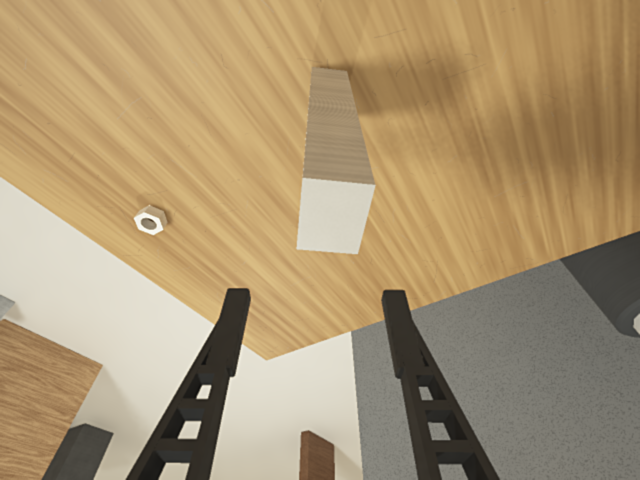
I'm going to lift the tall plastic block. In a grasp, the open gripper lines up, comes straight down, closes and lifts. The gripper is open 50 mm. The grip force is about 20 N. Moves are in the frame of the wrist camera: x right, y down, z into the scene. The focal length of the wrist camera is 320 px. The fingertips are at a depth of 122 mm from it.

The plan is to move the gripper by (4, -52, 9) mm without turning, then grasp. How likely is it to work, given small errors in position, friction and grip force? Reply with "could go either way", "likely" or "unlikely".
likely
